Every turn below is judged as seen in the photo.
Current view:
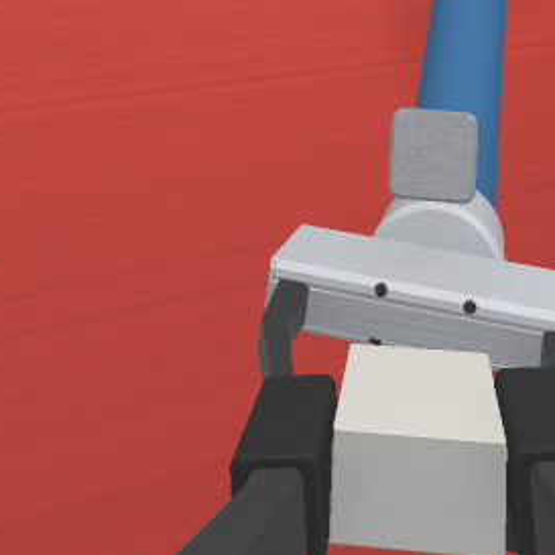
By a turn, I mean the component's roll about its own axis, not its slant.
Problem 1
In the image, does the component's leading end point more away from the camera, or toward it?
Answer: away
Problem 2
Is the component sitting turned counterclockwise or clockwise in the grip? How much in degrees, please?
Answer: 6° clockwise
